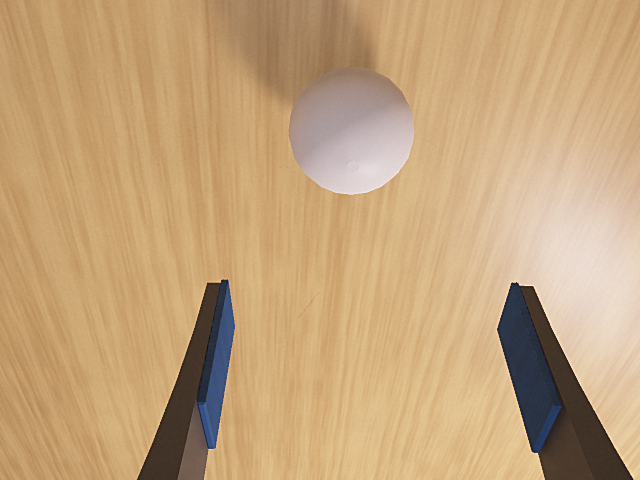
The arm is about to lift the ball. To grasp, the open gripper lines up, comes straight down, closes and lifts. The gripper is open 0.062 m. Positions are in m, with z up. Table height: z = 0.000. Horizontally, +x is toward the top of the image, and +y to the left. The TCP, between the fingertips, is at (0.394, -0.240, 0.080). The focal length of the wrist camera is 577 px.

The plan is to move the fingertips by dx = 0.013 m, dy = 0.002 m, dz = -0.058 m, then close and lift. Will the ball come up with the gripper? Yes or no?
Yes

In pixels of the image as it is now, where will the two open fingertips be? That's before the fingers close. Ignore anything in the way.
(247, 123) and (461, 124)

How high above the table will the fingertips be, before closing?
0.021 m
